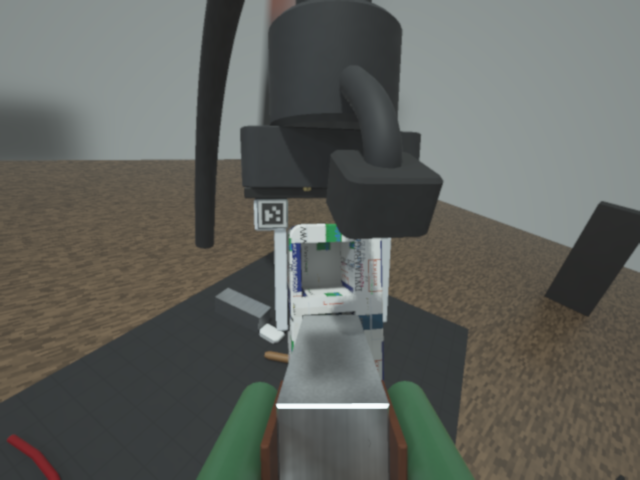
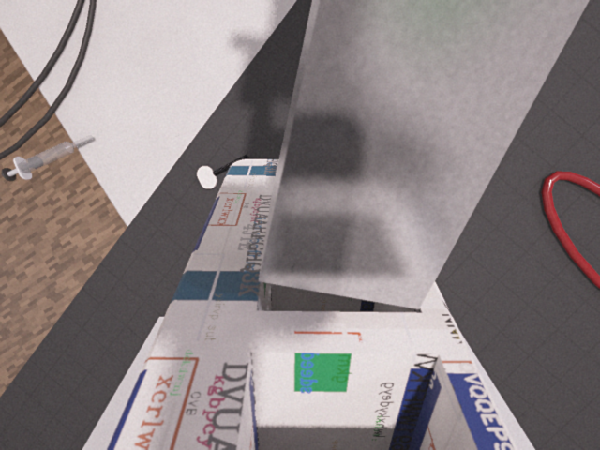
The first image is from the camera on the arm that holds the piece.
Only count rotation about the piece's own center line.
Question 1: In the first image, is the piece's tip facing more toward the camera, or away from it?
Away
